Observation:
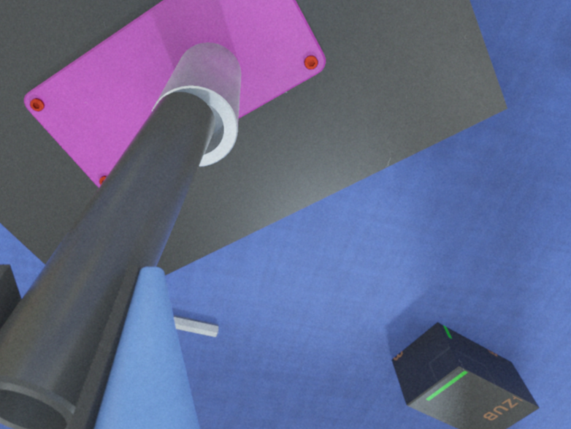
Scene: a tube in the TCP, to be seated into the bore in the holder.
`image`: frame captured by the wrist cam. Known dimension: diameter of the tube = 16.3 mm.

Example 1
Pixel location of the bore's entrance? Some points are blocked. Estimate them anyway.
(193, 128)

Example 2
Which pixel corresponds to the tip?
(185, 119)

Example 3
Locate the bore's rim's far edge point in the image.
(185, 154)

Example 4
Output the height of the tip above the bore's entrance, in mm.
3 mm

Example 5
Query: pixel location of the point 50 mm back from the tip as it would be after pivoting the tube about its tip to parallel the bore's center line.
(142, 241)

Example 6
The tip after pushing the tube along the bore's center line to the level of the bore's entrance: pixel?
(186, 115)

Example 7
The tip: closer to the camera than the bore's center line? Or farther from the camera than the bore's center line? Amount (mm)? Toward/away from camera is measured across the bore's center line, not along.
Closer, 3 mm

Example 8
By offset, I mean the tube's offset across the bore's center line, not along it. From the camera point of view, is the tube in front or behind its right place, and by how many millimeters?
In front, 3 mm

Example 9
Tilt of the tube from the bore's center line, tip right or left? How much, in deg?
Right, 6 deg

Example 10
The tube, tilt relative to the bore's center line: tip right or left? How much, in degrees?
Right, 6 deg

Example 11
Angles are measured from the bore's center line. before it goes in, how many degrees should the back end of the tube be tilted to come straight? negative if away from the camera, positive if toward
+11°

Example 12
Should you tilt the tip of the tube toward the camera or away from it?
away

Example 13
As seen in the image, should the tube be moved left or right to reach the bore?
Right

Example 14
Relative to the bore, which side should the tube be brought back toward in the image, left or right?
Right

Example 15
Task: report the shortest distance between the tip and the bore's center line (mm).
4 mm
